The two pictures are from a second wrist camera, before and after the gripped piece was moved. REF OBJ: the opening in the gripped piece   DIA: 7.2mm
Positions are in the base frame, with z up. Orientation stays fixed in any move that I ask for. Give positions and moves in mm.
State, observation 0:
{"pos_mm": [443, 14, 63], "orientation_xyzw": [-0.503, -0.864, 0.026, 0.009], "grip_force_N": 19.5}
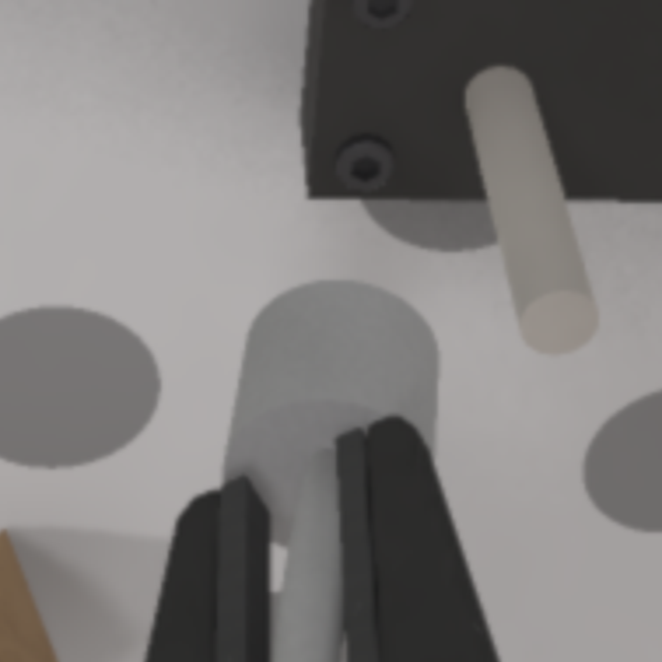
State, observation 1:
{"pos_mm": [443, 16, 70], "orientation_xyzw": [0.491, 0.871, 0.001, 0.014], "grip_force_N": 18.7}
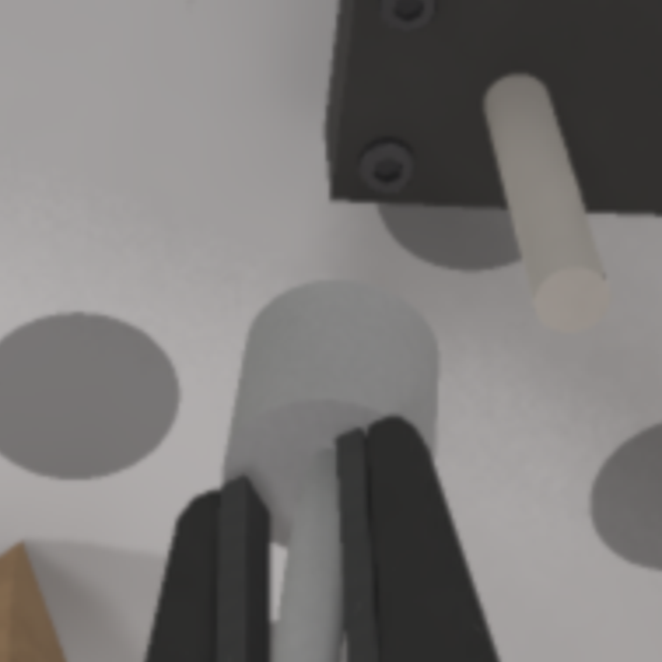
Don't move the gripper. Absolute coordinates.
[443, 16, 70]

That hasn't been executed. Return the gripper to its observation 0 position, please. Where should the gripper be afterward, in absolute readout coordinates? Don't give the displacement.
[443, 14, 63]
